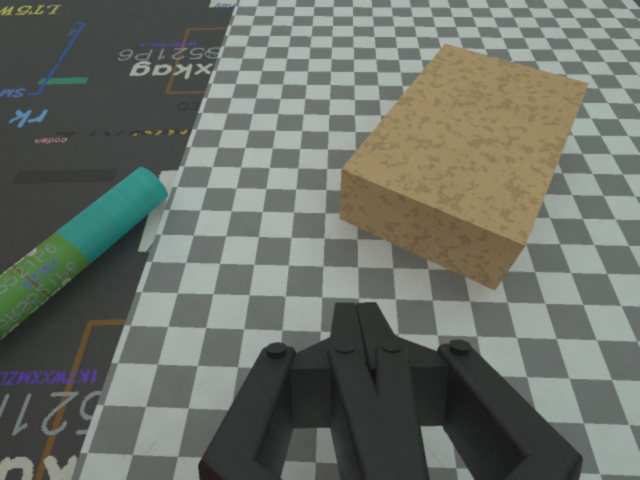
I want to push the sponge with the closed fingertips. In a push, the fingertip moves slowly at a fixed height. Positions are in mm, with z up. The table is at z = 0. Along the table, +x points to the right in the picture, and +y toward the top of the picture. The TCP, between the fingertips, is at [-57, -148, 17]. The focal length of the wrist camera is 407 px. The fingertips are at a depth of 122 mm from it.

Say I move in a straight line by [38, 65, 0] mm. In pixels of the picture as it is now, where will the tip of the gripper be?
[442, 171]

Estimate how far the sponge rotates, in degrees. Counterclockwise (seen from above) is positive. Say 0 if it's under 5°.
0
